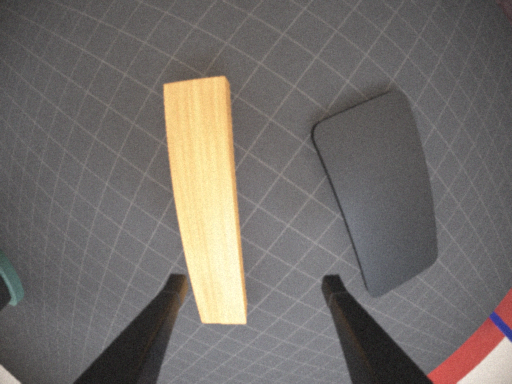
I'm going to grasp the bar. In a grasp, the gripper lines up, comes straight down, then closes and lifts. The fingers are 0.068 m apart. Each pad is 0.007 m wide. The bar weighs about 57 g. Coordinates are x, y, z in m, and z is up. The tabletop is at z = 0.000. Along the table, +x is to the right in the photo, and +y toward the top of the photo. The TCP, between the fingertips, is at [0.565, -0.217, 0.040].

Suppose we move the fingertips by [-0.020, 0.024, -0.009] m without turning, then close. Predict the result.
The fingers miss it, and close on air.

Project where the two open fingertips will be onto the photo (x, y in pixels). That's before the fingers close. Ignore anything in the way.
[149, 230] and [283, 234]
